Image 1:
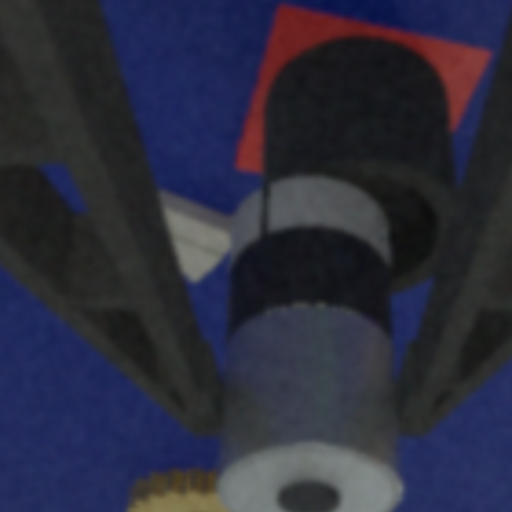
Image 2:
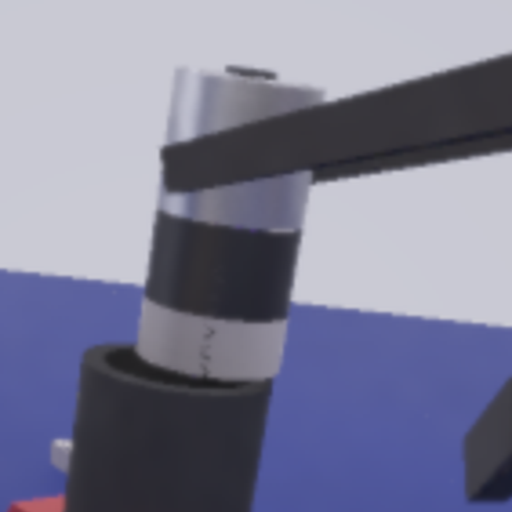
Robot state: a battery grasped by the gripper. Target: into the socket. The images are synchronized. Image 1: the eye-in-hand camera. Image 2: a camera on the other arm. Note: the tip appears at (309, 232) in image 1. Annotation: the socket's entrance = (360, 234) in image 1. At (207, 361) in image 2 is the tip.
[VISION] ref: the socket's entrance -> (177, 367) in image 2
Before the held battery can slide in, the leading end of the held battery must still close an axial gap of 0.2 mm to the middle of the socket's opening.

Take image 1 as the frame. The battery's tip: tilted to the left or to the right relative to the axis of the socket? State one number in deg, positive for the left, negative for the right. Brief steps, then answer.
Tip at (309, 232)
50 mm back along its center line: (309, 495)
If it were straight, that would be at (309, 495)
The difference has a component of 0.0 px to the right
At about 7.1 px/mm, that's 0.0 / 7.1 = 0.0 mm
Its back end leans asin(0.0 / 50) = 0° that way
So: 0

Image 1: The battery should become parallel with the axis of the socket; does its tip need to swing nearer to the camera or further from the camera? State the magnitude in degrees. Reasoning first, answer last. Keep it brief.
Tip at (309, 232)
50 mm back along its center line: (309, 495)
If it were straight, that would be at (309, 495)
The difference has a component of 0.0 px nearer to the camera
At about 3.47 px/mm, that's 0.0 / 3.47 = 0.0 mm
Its back end leans asin(0.0 / 50) = 0° that way
So: 0 deg

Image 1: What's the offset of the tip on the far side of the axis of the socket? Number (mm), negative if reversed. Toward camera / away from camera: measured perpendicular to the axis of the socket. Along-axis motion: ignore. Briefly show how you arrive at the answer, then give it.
Image 1: tip at (309, 232), socket at (360, 234)
Image 2: tip at (207, 361), socket at (177, 367)
Let g be the gap along the axis, d the offset away from image 1's camera, and s the offset to the right in image 1
s ≈ -8.5 mm
In image 1 it looks -0.7 mm out along the axis: 0.73 g + 0.68 d + 0.02 s = -0.7
In image 2 it looks 5.1 mm across the axis (right is positive): -0.86 d - 0.51 s = 5.1
Solving: g = 0.1 mm, d = -0.9 mm
So: -0.9
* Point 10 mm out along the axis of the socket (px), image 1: (362, 280)
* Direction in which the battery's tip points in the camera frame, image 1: [0.00, -0.83, 0.55]
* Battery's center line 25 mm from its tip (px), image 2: (228, 223)
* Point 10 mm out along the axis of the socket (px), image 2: (186, 311)
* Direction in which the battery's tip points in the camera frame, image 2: [-0.14, 0.94, 0.30]
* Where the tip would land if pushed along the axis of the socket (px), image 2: (207, 362)
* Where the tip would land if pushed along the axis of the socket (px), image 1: (309, 232)

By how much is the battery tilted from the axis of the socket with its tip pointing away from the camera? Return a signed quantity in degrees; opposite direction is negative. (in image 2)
0

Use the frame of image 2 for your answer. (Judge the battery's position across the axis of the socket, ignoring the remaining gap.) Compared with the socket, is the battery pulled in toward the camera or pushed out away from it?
Pushed out

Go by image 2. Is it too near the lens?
No
